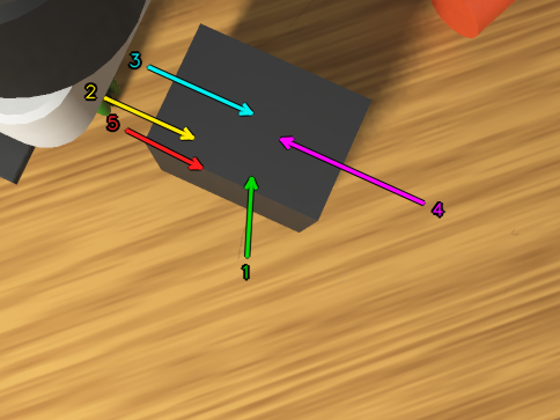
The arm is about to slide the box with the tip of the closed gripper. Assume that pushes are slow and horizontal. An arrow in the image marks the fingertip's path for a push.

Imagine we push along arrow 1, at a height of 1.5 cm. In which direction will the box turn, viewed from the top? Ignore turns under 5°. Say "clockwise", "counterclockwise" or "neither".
neither
